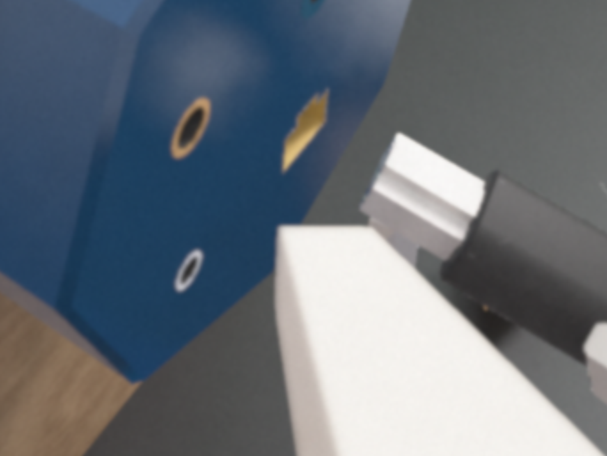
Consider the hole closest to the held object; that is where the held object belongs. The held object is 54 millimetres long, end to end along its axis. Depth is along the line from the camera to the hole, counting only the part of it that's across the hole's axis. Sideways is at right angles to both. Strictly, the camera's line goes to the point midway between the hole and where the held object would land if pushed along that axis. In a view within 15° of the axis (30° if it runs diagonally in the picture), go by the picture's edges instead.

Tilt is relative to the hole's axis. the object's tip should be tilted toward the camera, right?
no

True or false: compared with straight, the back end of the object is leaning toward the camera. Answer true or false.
false

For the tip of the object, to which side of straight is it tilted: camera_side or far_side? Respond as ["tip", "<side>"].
["tip", "camera_side"]

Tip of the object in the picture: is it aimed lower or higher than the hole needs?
higher
